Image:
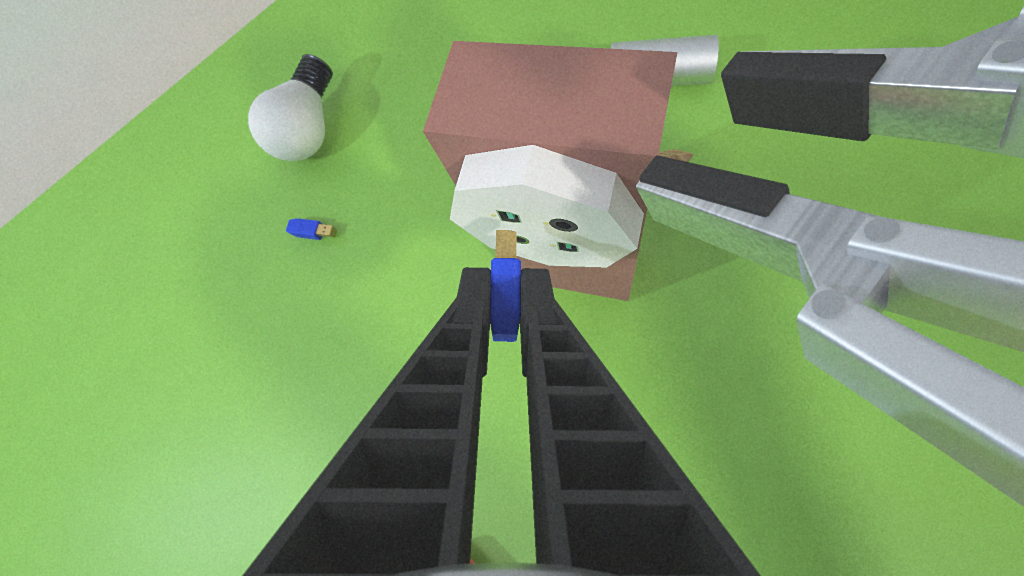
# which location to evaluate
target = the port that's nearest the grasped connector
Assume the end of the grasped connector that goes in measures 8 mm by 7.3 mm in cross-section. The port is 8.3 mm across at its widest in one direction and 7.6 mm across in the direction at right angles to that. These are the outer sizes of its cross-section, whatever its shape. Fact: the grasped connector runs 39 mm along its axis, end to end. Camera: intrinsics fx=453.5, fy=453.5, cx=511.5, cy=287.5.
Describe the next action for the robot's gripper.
Swing the grasped connector's back end 13° to the left and 7° further from the camera, pivoting on its tip. Twist it 12° anticlockwise, as seen from its back end. Shift the grasped connector 1 mm to the left and 5 mm further from the camera. Then push it straight in.
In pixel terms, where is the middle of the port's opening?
(509, 217)
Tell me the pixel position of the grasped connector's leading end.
(506, 234)
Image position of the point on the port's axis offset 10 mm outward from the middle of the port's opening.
(502, 241)
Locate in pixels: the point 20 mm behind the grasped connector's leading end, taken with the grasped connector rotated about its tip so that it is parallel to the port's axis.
(492, 286)
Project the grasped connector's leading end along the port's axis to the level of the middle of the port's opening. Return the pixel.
(512, 212)
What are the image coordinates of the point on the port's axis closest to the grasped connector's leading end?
(503, 238)
